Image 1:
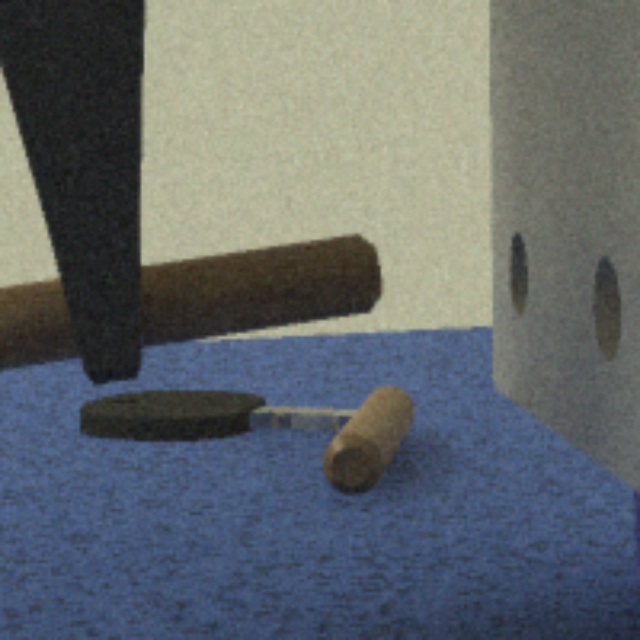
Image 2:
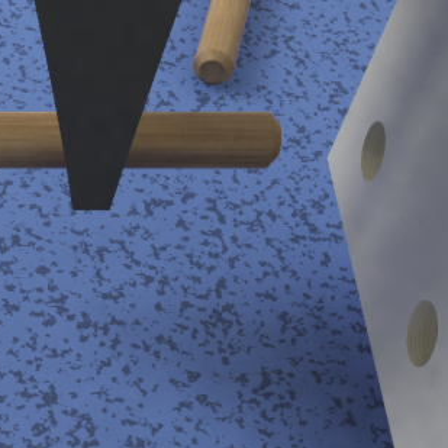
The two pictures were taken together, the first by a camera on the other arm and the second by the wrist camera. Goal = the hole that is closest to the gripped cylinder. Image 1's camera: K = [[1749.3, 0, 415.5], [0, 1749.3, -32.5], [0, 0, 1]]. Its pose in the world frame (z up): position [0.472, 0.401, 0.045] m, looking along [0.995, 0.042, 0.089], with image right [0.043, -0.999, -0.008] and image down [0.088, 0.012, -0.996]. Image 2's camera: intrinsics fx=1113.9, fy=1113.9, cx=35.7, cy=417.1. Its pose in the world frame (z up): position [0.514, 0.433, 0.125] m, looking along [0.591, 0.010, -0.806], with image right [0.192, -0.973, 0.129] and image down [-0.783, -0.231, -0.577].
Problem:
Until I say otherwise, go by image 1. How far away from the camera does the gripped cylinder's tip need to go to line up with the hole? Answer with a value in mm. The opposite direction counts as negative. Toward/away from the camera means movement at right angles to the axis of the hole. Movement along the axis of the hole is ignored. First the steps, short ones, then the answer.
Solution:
Image 1: tip at (377, 270), hole at (518, 274)
Image 2: tip at (277, 140), hole at (372, 151)
Let g be the gap along the axis, d the offset away from image 1's camera, and s the offset downward in image 1
s ≈ -0.6 mm
In image 1 it looks 13.1 mm out along the axis: 0.98 g + 0.21 d = 13.1
In image 2 it looks -0.2 mm across the axis (down is positive): -0.56 d + 0.83 s = -0.2
Solving: g = 13.5 mm, d = -0.5 mm
=> 0.5
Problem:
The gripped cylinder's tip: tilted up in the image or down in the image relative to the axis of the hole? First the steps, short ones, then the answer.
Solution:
Tip at (377, 270)
30 mm back along its center line: (51, 320)
If it were straight, that would be at (49, 277)
The difference has a component of 43.2 px down in the image
At about 11.24 px/mm, that's 43.2 / 11.24 = 3.8 mm
Its rear end leans asin(3.8 / 30) = 7° that way, so its tip points up in the image
=> Up
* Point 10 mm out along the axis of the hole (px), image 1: (414, 276)
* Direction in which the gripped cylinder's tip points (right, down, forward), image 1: [0.98, -0.12, 0.16]
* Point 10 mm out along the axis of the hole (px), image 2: (301, 144)
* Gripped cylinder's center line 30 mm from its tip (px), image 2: (50, 140)
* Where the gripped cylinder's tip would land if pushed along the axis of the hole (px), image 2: (375, 150)
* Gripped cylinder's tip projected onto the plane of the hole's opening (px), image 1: (519, 267)
